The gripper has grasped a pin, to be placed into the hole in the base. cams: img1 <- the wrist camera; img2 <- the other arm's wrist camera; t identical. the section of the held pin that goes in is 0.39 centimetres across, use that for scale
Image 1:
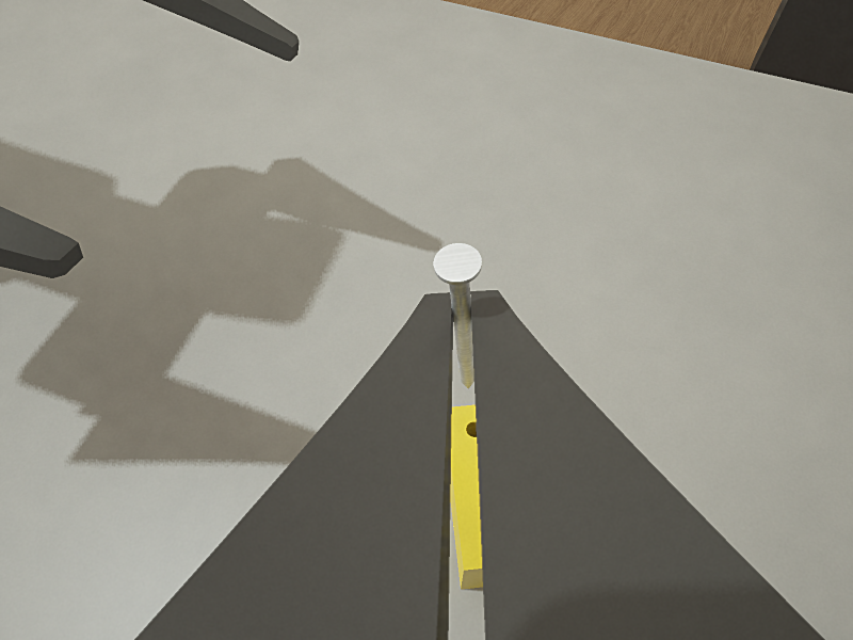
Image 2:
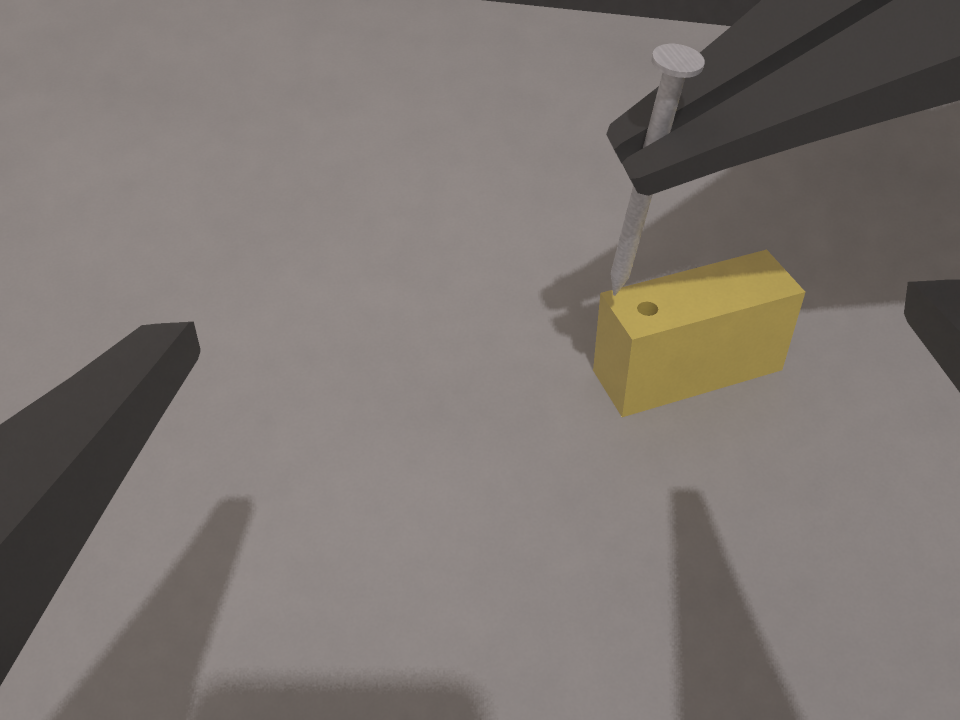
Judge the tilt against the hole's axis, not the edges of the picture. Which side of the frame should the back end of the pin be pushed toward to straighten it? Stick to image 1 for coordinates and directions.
Right

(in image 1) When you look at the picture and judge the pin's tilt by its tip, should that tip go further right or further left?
The tip should go further left.

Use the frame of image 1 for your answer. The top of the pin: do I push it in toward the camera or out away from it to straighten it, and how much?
Out away from the camera, 6 degrees

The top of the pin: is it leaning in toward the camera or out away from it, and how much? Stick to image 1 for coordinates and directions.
In toward the camera, 6 degrees

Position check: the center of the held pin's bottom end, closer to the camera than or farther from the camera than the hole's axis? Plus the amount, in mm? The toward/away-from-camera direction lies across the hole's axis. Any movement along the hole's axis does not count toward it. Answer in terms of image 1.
Farther, 8.4 mm
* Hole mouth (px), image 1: [474, 429]
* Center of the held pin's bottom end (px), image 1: [468, 387]
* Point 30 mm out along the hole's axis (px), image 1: [481, 371]
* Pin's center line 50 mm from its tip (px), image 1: [458, 276]
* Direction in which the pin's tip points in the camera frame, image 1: [0.10, 0.51, 0.85]
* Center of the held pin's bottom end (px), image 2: [614, 294]
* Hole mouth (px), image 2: [647, 308]
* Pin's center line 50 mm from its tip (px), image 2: [672, 80]
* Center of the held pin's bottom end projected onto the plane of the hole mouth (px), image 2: [611, 320]
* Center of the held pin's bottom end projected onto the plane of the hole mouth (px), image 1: [467, 400]

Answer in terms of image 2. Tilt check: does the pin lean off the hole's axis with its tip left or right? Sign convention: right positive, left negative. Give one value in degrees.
-7
